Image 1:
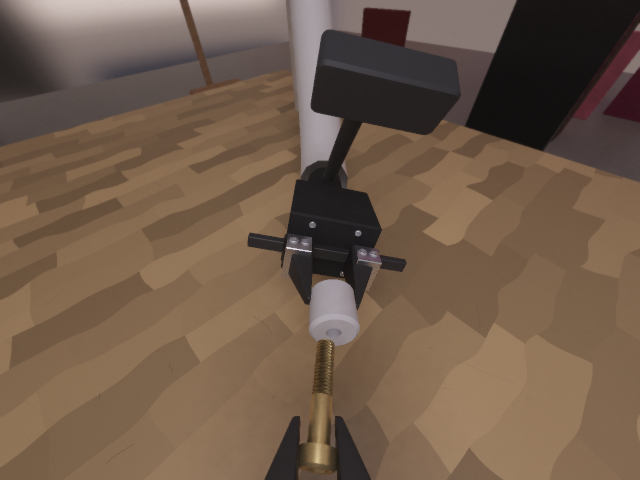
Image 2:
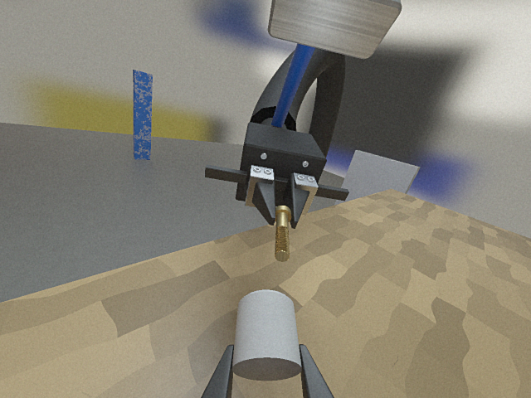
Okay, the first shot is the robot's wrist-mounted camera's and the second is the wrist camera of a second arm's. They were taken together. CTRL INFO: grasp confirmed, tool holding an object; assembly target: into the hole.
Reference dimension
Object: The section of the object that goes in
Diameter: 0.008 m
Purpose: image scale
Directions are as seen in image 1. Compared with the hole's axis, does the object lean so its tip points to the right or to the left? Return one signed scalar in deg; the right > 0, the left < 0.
6
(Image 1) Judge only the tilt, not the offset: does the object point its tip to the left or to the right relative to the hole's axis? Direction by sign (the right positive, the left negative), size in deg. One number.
6
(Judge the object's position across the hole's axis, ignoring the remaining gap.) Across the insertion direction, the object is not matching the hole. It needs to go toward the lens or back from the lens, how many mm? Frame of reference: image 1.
Back from the lens, 17 mm.
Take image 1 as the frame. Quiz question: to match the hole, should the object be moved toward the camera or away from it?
Away from it
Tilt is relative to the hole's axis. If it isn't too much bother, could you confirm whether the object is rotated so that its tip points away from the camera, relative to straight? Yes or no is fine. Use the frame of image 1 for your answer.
No
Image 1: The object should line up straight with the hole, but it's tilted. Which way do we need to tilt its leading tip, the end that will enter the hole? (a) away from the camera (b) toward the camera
a
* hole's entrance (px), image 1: [333, 333]
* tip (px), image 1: [325, 343]
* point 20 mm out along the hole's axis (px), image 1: [336, 371]
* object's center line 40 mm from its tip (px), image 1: [317, 464]
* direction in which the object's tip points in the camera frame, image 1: [0.10, -0.62, 0.78]
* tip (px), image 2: [282, 256]
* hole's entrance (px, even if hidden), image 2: [266, 302]
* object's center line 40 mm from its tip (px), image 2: [282, 213]
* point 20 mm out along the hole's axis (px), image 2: [266, 268]
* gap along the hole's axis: 16 mm
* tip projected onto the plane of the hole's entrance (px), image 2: [284, 285]
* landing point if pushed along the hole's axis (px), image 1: [324, 313]
